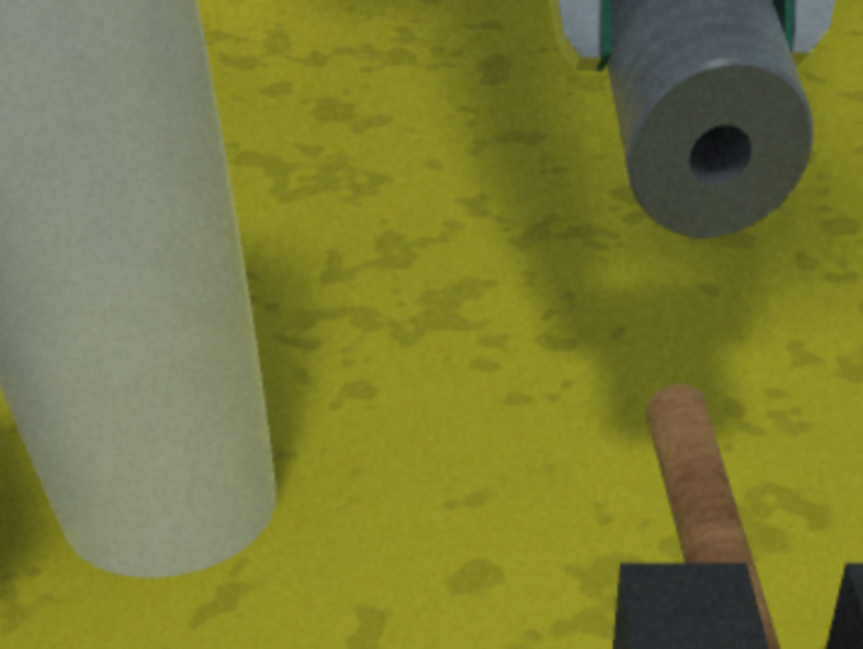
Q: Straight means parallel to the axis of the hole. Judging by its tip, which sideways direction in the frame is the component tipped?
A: Left
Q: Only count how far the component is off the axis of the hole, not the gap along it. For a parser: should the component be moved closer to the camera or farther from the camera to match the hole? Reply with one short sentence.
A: It should be moved closer to the camera.
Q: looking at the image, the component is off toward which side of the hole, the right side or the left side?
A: the left side
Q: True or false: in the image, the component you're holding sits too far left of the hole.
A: True
